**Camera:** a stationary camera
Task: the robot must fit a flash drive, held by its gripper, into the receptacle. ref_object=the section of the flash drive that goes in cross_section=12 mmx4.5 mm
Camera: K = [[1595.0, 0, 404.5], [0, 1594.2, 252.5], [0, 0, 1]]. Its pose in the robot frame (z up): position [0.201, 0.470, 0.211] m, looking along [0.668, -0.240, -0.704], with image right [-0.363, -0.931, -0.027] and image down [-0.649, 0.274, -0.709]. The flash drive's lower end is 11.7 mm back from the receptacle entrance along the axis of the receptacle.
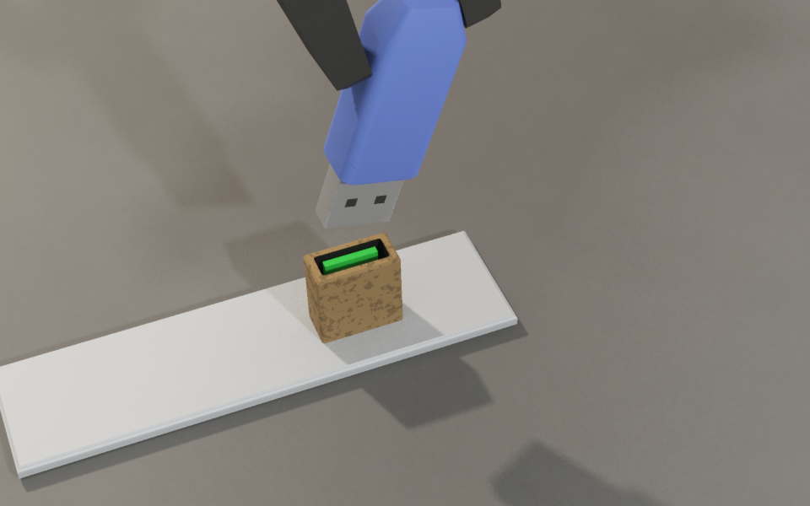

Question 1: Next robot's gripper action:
Tilt the flash drive's rear end 17° left, pivoting on its bottom. Twist it 3° clockwise, as seen from its rear end. Move the flash drive 0.5 mm left and 2.4 mm farther from the camera. Then push it straight in.

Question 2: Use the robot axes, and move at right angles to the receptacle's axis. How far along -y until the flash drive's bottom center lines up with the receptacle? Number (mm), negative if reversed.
0.2

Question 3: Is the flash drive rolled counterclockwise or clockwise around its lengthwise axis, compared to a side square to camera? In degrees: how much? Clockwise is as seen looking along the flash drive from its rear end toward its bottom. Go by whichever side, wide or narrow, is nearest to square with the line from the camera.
36° counterclockwise

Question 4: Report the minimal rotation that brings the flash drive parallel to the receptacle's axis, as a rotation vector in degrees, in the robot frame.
[-16, 5, 0]

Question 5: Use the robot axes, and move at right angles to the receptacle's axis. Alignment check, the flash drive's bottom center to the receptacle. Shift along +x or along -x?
+x

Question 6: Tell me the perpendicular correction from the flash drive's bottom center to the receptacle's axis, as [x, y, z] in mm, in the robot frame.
[2.4, -0.2, 0.0]

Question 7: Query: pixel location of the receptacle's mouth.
[351, 256]

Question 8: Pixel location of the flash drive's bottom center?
[352, 216]

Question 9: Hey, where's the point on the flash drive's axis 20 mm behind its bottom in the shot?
[382, 125]

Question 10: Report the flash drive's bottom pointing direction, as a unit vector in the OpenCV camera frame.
[-0.26, 0.69, 0.67]

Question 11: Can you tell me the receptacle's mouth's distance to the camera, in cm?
27.4 cm

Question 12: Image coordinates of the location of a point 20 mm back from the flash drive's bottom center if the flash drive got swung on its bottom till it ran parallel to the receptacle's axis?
[345, 123]

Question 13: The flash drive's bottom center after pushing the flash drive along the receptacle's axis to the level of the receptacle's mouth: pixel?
[355, 266]

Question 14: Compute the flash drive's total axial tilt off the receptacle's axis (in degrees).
17
